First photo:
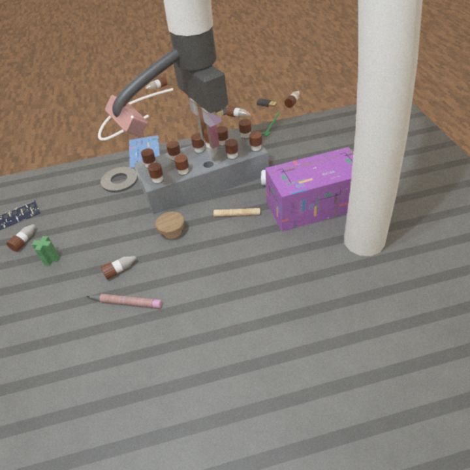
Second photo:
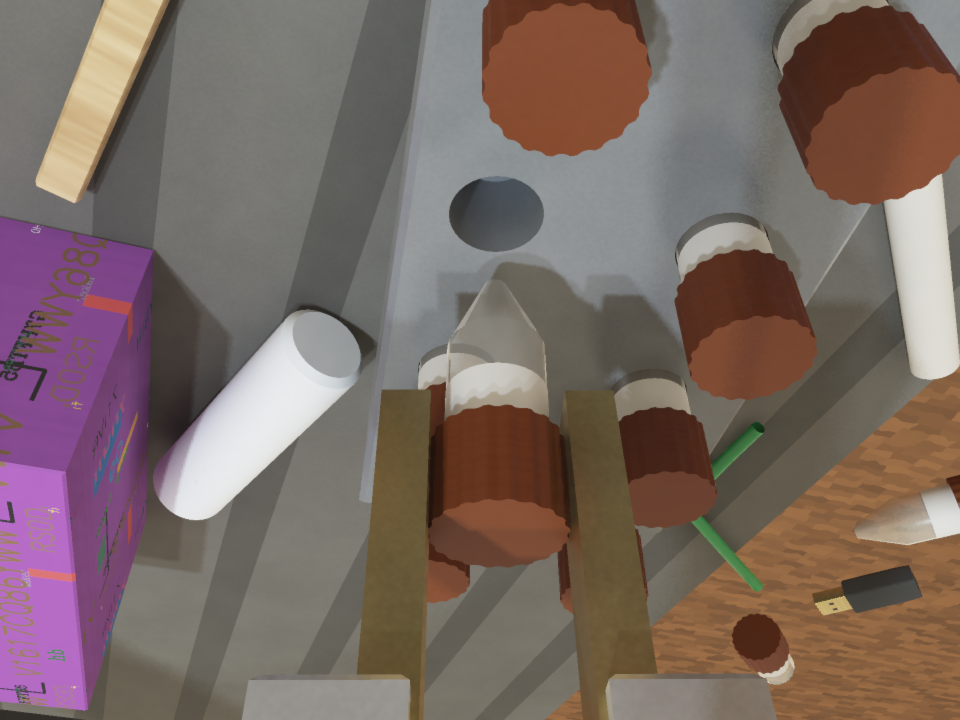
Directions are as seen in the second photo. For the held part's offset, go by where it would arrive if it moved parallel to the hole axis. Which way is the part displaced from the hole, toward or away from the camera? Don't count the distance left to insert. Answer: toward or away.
away
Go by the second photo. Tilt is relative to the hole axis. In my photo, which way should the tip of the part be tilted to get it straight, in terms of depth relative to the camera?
Away from the camera
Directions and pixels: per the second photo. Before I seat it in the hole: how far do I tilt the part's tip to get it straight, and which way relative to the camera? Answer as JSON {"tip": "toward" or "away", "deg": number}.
{"tip": "away", "deg": 2.9}
